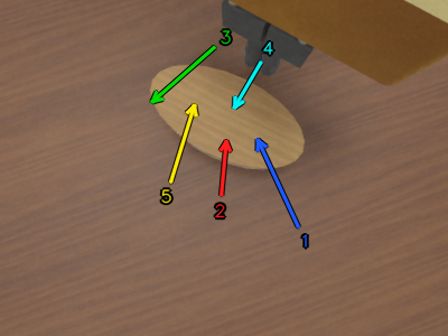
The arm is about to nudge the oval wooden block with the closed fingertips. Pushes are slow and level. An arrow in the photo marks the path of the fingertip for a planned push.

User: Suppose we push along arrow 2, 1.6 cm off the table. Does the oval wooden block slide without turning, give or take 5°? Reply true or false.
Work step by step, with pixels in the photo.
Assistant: The push goes from (221, 194) to (226, 141).
In the photo, it goes mostly up.
The center of mass is at (226, 120).
The push's line passes through the center of mass.
Pushing up, through the center of mass, slides it with almost no turn.
Answer: true
